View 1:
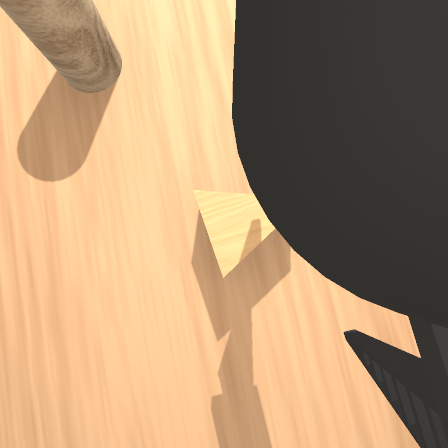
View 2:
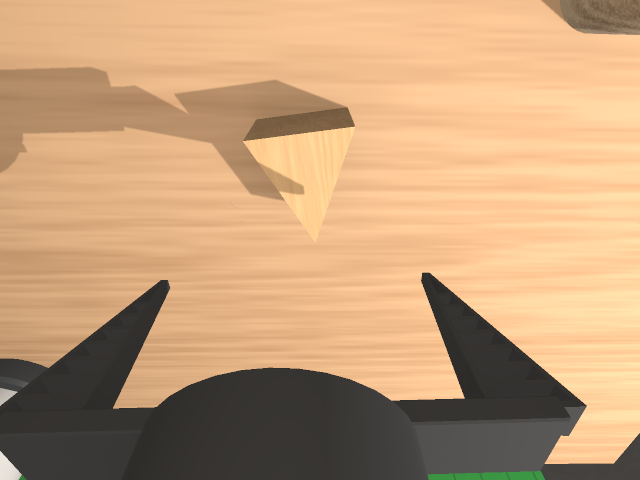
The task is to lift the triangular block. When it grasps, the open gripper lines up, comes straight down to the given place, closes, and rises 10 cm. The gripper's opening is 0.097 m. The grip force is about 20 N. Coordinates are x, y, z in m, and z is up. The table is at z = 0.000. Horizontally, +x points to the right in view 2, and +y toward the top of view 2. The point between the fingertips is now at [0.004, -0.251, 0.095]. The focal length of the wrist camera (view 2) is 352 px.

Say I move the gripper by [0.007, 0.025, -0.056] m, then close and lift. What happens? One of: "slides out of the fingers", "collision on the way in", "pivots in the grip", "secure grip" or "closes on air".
secure grip

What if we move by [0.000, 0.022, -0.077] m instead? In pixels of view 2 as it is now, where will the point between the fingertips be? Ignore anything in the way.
[300, 159]

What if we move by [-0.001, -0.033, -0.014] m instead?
[297, 318]

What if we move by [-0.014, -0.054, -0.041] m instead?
[277, 312]

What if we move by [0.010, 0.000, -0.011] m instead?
[319, 263]

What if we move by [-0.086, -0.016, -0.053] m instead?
[138, 244]

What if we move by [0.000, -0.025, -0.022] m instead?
[299, 292]

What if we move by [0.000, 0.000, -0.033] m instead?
[298, 235]

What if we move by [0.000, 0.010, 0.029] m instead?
[289, 312]
